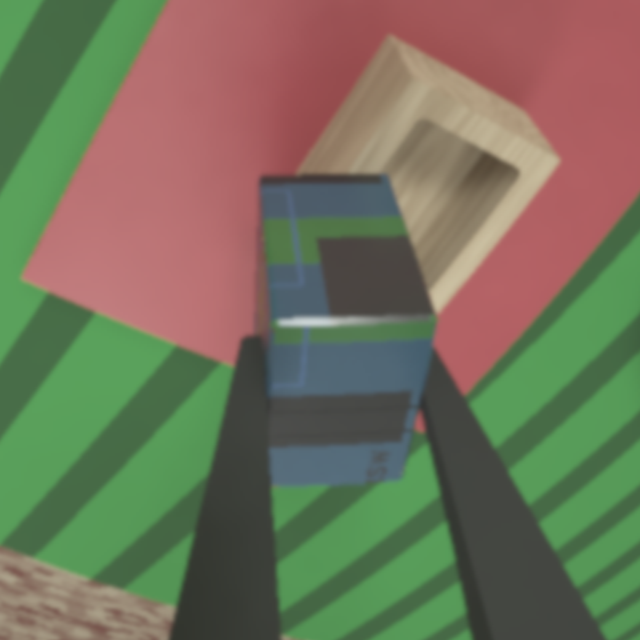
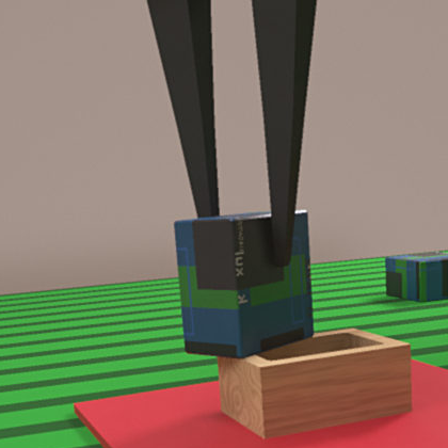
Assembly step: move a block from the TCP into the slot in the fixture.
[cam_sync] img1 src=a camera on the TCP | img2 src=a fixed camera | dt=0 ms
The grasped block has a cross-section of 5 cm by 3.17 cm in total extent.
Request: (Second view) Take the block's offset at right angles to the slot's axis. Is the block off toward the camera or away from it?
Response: away

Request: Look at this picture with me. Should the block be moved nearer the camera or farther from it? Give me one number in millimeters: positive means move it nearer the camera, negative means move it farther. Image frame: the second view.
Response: +7.6 mm

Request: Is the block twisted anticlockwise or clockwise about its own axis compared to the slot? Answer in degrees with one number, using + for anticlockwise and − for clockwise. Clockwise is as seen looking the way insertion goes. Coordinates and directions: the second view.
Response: 29

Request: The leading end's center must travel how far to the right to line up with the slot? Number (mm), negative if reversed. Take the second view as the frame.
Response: 24.8

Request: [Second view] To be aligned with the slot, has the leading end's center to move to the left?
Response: No

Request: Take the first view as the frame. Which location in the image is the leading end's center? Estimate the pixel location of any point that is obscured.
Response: (317, 256)

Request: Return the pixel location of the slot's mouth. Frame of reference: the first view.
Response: (415, 224)

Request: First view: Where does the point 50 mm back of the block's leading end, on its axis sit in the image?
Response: (342, 398)

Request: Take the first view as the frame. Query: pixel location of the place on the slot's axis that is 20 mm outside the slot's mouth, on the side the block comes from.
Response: (432, 271)

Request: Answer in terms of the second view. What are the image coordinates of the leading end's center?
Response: (251, 345)

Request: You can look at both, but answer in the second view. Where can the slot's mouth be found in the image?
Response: (310, 345)

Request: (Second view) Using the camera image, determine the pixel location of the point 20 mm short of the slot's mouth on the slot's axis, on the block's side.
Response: (308, 297)

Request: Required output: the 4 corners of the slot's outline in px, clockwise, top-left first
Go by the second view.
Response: (237, 347), (346, 332), (386, 343), (269, 361)

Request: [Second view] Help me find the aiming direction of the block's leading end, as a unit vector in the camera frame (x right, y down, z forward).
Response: [0.07, 0.97, 0.23]

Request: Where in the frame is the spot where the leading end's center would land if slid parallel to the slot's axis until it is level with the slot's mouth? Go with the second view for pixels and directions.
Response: (251, 345)

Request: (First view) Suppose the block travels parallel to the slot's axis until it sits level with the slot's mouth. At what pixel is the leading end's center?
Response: (317, 256)

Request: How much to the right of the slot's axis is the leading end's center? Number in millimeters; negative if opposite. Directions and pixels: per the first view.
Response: -25.9
